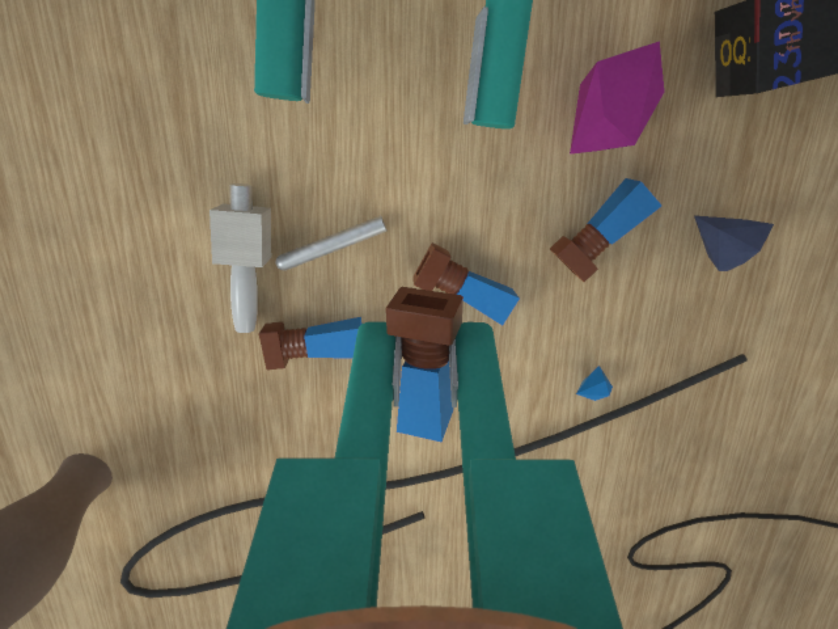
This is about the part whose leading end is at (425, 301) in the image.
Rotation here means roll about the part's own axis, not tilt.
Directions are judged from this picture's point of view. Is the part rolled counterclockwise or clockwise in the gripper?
clockwise

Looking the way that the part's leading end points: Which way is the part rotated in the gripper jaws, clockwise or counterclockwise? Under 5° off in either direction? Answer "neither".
counterclockwise

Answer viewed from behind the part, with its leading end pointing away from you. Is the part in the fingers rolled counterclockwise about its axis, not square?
yes
